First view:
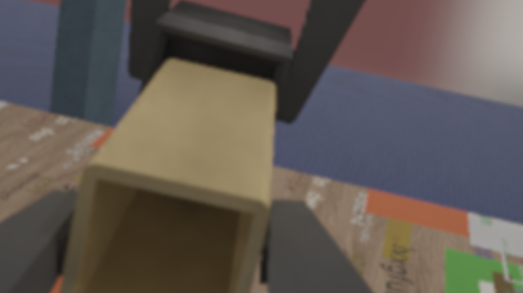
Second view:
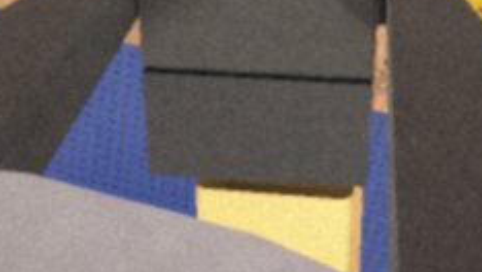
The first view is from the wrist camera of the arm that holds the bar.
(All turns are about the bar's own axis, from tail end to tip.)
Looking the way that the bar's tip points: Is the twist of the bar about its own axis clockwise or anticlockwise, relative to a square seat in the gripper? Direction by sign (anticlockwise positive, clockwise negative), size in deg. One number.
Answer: -11
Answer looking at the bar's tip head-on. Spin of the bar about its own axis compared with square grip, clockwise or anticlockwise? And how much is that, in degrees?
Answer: anticlockwise, 11°
